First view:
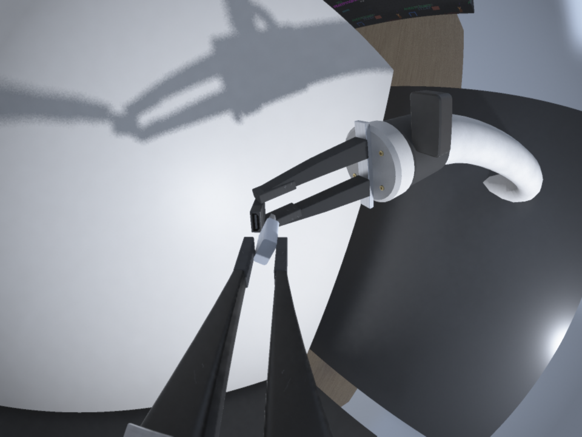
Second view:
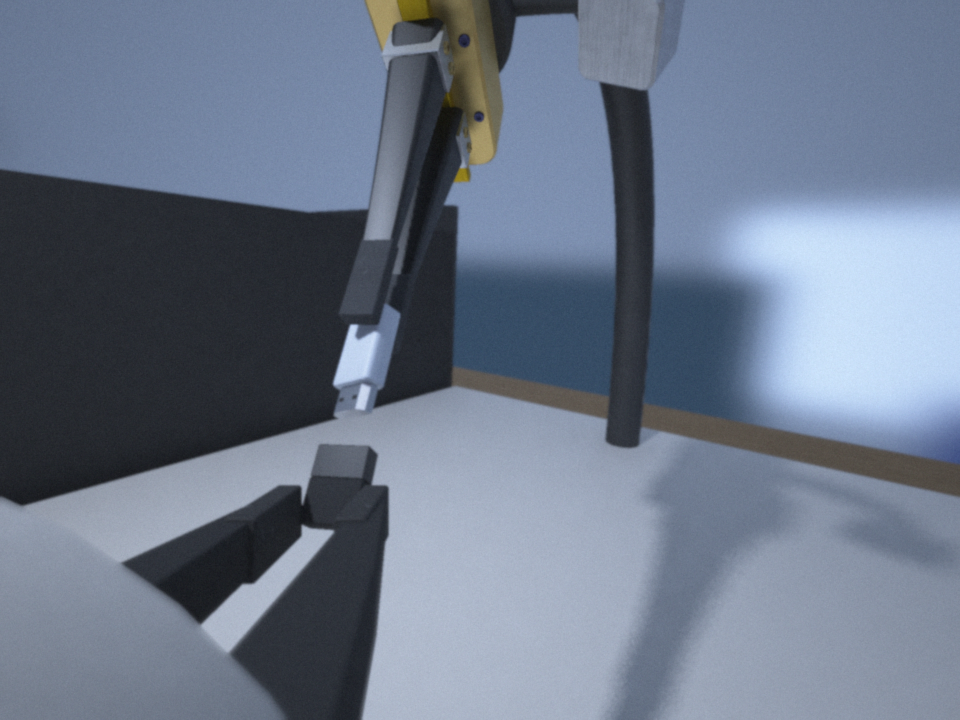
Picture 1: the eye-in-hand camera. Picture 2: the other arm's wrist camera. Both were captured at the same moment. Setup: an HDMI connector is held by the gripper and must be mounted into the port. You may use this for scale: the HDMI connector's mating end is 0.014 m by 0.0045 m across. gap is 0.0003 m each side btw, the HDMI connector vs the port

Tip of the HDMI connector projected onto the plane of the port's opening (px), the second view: x=344, y=436
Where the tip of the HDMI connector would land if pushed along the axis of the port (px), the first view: x=270, y=218
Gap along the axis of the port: 6.9 mm

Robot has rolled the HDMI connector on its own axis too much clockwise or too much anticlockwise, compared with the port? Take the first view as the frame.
clockwise

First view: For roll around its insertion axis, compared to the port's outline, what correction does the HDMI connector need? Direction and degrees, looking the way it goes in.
Counterclockwise 26°
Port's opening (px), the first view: x=255, y=222
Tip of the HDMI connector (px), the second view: x=350, y=414

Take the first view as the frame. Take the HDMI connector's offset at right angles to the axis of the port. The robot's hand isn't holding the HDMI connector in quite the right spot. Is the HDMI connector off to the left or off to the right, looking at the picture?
It's off to the right.

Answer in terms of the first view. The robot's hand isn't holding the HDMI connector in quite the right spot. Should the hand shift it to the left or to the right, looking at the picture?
It should shift it to the left.

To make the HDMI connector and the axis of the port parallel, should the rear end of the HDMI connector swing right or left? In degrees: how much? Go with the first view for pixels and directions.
Left, 1°
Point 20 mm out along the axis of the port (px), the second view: x=362, y=391
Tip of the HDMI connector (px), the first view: x=269, y=223
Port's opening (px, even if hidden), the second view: x=348, y=448

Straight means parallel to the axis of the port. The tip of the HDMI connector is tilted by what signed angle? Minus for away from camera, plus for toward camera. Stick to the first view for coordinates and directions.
-3°
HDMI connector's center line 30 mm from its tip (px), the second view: x=373, y=328
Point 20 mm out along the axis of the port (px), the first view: x=250, y=237

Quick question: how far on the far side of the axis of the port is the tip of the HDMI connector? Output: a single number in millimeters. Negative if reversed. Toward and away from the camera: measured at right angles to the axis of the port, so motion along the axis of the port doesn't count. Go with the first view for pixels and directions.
-6.4

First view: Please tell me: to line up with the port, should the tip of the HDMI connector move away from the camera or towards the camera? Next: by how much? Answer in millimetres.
Away, 6.4 mm

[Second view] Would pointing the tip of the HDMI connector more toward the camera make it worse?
No

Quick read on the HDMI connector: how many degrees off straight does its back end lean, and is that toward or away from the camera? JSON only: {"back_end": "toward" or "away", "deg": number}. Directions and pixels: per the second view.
{"back_end": "toward", "deg": 3}
